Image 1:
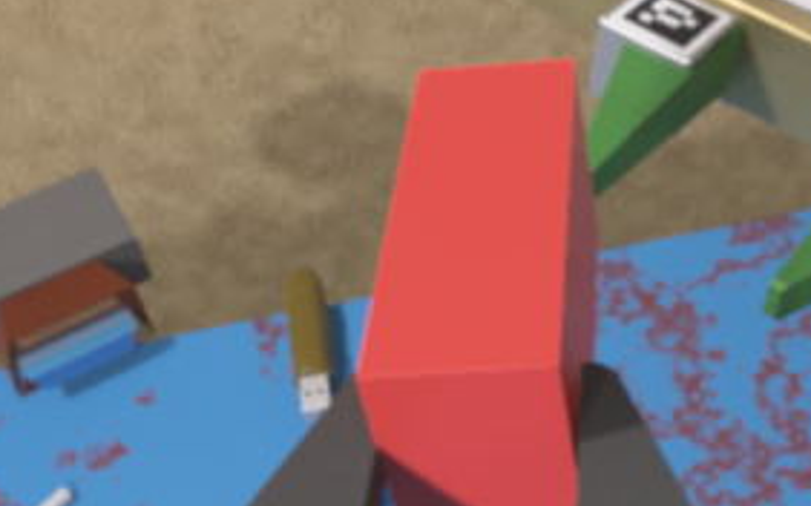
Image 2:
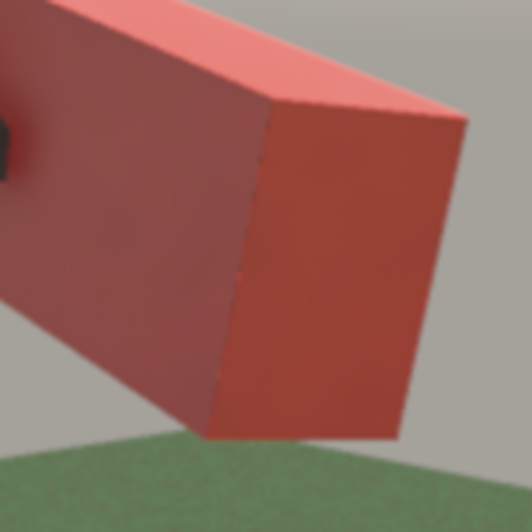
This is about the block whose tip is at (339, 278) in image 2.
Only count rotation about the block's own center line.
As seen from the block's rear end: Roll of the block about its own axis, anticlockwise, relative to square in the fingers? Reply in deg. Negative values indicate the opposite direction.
+5
